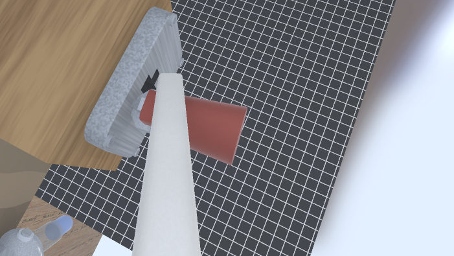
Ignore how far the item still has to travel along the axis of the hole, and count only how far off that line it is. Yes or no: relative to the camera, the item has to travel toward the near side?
No
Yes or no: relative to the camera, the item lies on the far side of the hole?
No
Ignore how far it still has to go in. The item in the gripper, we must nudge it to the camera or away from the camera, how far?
Away from the camera, 12.7 mm.
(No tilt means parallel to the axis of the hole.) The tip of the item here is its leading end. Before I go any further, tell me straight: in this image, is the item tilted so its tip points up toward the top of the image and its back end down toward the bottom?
No
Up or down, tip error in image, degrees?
Down 7.4°
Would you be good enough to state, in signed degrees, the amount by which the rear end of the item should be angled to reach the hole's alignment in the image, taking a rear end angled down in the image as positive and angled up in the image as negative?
+7.4°
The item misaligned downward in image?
Yes
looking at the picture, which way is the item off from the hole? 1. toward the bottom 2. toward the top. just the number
1
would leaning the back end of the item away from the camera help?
yes
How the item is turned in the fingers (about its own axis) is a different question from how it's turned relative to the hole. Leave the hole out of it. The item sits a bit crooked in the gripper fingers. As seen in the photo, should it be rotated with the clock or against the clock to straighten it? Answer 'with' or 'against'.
with
